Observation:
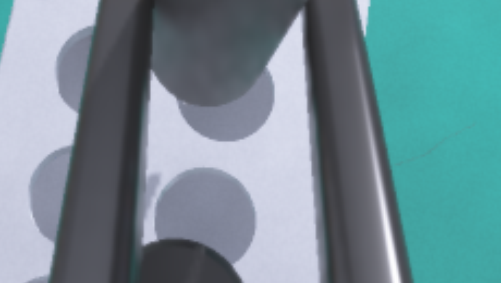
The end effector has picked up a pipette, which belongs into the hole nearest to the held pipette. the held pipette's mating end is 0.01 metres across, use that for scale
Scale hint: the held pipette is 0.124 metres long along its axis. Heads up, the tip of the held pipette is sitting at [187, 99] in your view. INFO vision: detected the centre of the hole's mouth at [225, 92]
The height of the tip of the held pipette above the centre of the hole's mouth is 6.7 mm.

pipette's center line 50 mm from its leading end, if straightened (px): [185, 13]
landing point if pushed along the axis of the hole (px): [188, 108]
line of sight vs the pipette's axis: 9.5°
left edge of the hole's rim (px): [176, 92]

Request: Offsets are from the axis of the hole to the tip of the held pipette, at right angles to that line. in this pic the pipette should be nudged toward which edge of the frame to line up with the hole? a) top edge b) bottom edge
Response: a

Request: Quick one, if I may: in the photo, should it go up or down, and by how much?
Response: Up, 2.9 mm

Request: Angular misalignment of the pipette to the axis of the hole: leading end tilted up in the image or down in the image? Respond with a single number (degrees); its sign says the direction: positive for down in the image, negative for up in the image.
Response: -4.2

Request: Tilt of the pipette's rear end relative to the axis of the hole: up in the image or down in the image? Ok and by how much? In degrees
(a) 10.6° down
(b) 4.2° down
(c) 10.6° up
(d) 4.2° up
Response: b
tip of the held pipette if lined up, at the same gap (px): [226, 82]

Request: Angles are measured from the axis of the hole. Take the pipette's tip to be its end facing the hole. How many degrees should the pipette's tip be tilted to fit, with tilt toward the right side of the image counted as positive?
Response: 3.6°

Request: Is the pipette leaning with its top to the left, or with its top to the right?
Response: Top to the right
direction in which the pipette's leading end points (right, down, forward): [-0.03, 0.35, 0.94]
